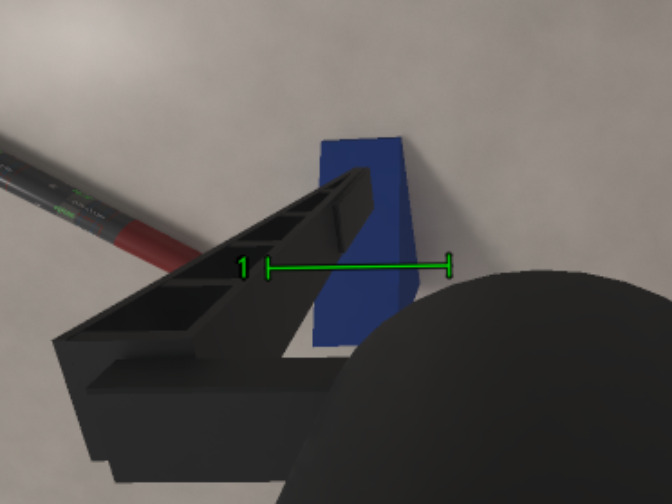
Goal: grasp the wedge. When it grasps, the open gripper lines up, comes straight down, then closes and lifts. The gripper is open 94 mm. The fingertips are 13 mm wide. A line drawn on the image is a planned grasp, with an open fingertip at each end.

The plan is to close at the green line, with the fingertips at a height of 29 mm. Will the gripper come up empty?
No.
